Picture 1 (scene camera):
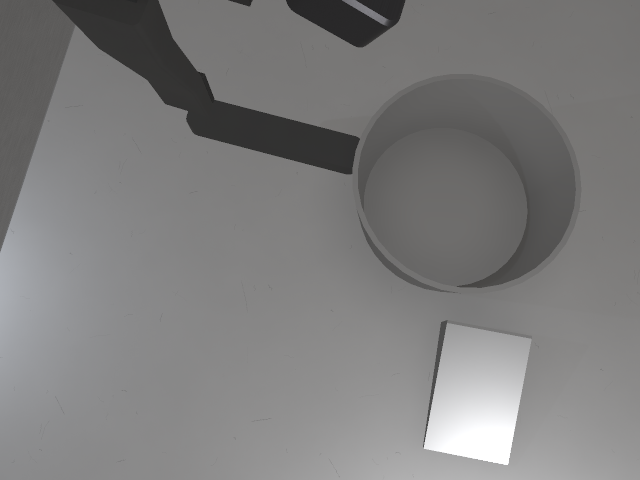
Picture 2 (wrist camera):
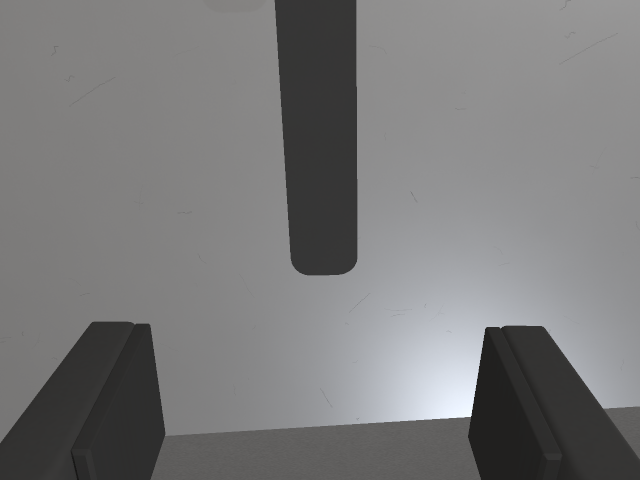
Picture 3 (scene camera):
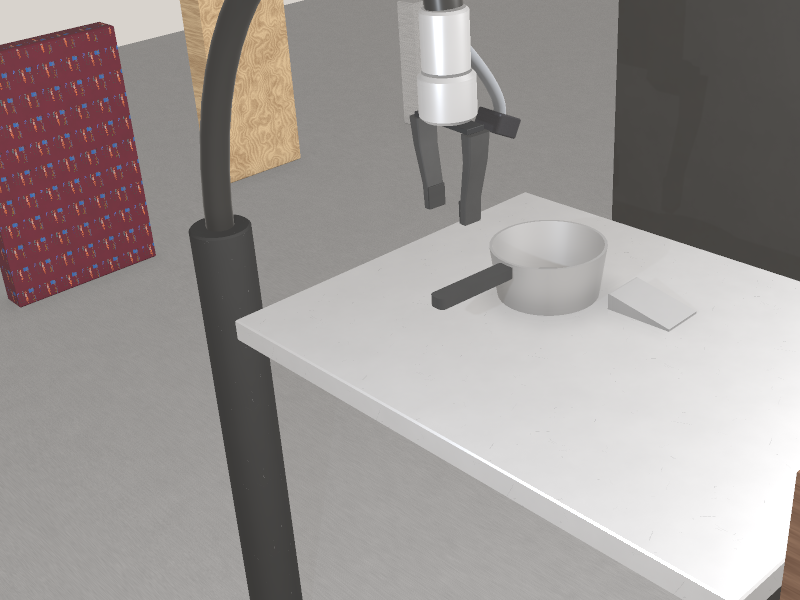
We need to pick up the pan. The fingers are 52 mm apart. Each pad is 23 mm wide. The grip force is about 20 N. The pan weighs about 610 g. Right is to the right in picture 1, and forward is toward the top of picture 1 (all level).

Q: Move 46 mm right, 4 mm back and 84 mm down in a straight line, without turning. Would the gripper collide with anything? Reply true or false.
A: false
